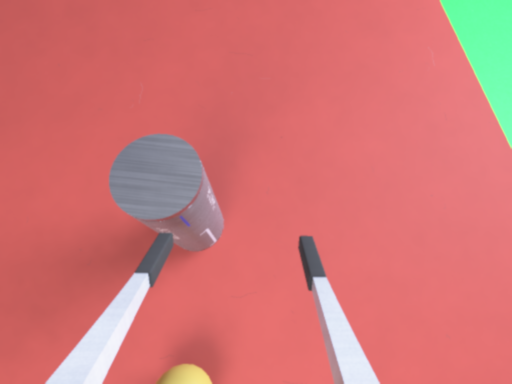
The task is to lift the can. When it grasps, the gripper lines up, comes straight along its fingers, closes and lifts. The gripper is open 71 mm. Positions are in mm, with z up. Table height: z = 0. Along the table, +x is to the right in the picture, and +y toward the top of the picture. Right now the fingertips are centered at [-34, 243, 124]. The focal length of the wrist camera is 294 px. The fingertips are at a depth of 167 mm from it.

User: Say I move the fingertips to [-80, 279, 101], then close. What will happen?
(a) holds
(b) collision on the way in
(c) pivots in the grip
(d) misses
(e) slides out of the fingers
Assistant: a

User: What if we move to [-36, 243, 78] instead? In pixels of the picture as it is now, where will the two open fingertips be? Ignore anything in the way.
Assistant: [187, 250] and [287, 252]

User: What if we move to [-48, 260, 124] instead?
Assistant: [152, 209] and [273, 212]
